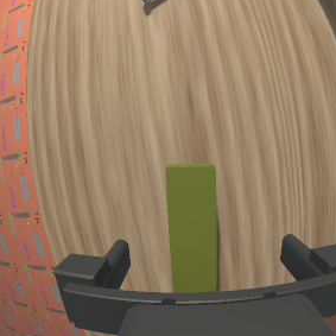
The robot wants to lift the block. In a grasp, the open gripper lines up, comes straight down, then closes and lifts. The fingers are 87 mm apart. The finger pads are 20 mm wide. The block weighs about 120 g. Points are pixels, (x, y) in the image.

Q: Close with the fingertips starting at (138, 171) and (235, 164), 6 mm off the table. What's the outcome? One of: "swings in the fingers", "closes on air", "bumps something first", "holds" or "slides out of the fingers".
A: holds
